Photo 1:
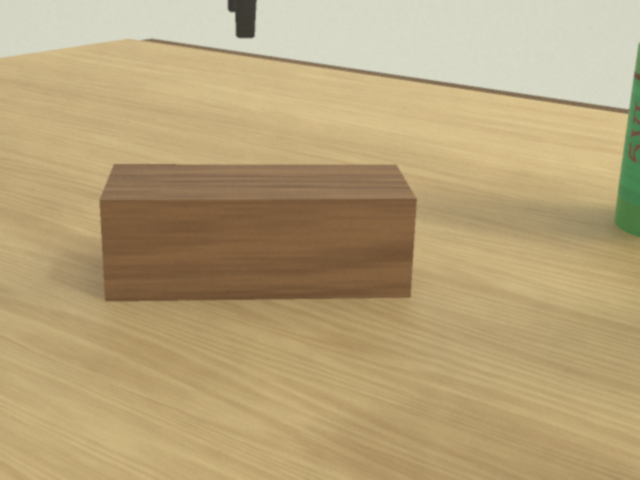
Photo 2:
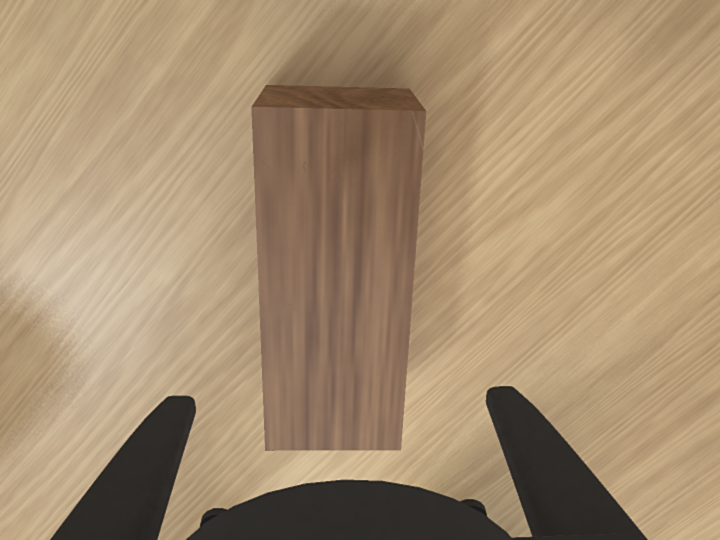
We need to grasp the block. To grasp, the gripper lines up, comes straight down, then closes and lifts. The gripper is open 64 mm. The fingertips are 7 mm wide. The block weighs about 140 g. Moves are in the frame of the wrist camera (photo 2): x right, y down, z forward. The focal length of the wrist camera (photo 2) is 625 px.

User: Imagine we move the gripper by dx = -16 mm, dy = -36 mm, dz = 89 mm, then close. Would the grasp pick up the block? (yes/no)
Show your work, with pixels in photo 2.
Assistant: Open fingertips: (216, 253) and (392, 249)
Their height above the table: 6 mm
Way in: a finger hits the block at (402, 296).
Answer: no

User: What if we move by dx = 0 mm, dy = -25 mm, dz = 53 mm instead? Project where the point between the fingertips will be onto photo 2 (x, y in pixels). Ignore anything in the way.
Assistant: (346, 282)

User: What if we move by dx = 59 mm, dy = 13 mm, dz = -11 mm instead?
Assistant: (629, 477)
